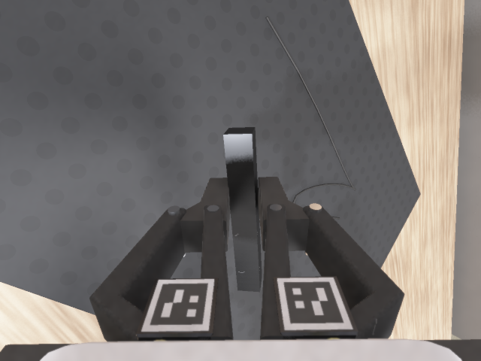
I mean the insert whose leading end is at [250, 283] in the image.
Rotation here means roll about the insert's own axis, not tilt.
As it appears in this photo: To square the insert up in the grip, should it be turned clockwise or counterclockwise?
counterclockwise
